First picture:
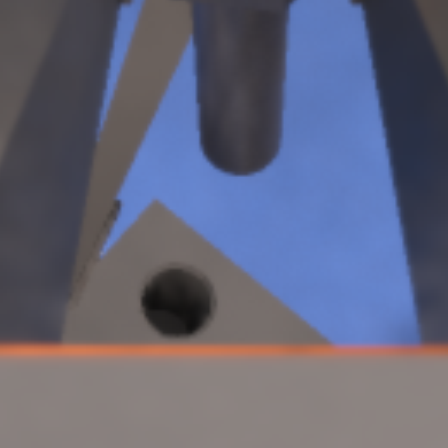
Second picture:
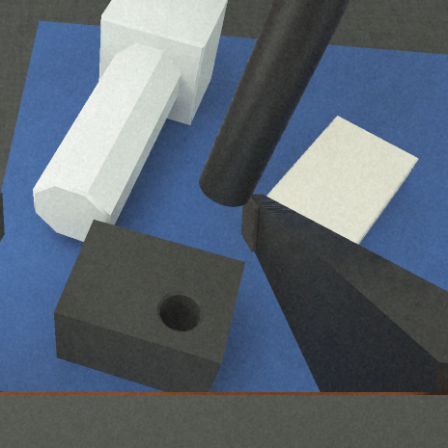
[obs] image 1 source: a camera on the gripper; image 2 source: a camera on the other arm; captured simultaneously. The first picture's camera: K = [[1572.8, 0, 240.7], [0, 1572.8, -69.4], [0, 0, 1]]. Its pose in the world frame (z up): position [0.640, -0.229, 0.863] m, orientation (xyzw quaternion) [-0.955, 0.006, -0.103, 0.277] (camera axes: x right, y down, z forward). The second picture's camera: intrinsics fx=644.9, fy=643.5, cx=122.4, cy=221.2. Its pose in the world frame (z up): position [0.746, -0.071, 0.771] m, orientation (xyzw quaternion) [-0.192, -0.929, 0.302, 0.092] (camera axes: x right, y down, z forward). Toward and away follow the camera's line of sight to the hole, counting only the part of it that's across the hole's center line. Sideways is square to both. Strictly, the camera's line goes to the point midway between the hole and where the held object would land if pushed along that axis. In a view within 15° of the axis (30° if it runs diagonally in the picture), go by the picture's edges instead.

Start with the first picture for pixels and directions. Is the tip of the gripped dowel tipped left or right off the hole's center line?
right
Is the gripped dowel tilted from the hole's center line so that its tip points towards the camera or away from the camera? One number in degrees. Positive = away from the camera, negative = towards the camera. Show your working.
Tip at (240, 136)
30 mm back along its center line: (240, 43)
If it were straight, that would be at (287, 33)
The difference has a component of 26.6 px towards the camera
At about 7.01 px/mm, that's 26.6 / 7.01 = 3.8 mm
Its top leans asin(3.8 / 30) = 7° that way, so its tip points away from the camera
Answer: 7
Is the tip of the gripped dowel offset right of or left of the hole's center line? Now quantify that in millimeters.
1.8 mm left
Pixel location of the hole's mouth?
(177, 300)
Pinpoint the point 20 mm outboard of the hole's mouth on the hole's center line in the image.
(197, 258)
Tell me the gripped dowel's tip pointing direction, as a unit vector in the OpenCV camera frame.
[0.00, 0.49, 0.87]
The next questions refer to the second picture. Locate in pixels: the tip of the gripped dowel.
(224, 187)
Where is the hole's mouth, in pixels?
(180, 311)
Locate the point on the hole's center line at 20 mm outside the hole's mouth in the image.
(190, 274)
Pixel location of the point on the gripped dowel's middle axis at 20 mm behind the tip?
(259, 111)
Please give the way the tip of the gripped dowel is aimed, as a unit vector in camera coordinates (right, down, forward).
[-0.22, 0.67, 0.71]
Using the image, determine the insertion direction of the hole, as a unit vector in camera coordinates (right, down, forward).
[-0.05, 0.60, 0.80]
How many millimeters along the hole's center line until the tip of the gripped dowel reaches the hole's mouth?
58.7 mm
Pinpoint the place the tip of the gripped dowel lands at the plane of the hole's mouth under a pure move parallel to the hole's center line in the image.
(187, 319)
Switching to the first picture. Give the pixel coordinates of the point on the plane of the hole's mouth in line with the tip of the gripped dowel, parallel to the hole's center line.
(173, 283)
